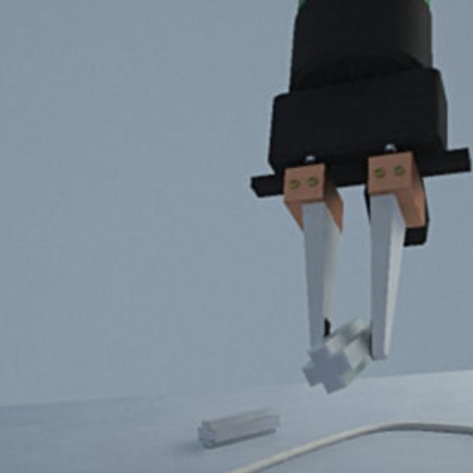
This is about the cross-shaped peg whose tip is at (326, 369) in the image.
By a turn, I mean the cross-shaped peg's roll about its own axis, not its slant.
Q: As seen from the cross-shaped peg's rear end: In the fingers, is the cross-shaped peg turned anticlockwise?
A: no
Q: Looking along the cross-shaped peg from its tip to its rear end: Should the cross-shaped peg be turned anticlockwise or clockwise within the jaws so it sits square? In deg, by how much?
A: 21° clockwise
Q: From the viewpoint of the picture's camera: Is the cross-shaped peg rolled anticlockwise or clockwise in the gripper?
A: anticlockwise
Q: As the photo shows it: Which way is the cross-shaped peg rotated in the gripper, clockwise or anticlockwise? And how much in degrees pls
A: 21° anticlockwise
